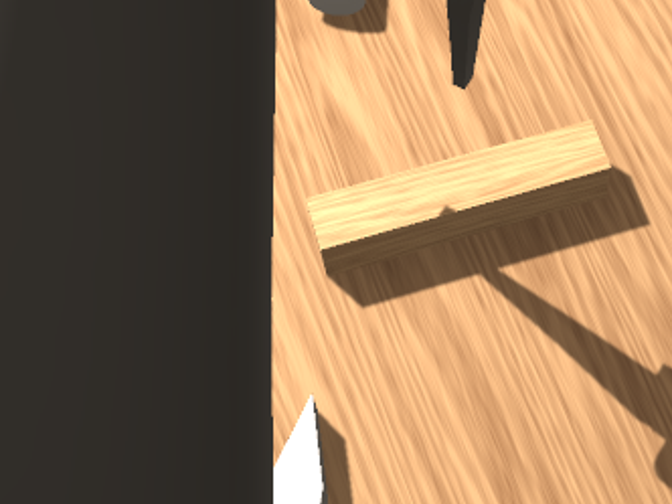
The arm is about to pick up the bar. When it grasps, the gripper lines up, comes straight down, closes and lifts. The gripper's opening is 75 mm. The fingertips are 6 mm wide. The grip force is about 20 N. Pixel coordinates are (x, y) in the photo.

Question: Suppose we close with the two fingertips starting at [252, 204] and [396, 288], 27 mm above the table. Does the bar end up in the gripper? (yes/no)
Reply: no
